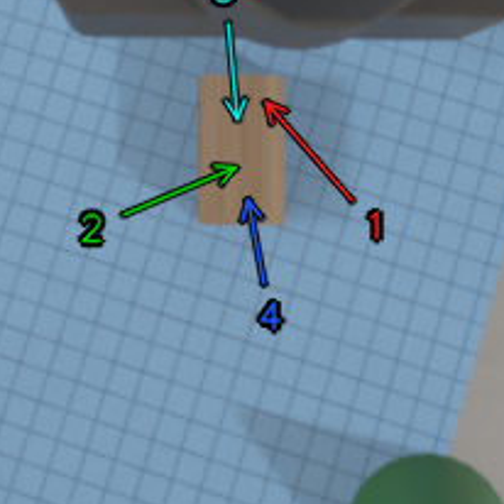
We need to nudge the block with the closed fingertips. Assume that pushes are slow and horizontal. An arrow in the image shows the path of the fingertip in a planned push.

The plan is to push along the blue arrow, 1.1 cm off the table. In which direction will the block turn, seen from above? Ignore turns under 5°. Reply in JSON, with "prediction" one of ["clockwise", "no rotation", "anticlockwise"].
{"prediction": "no rotation"}
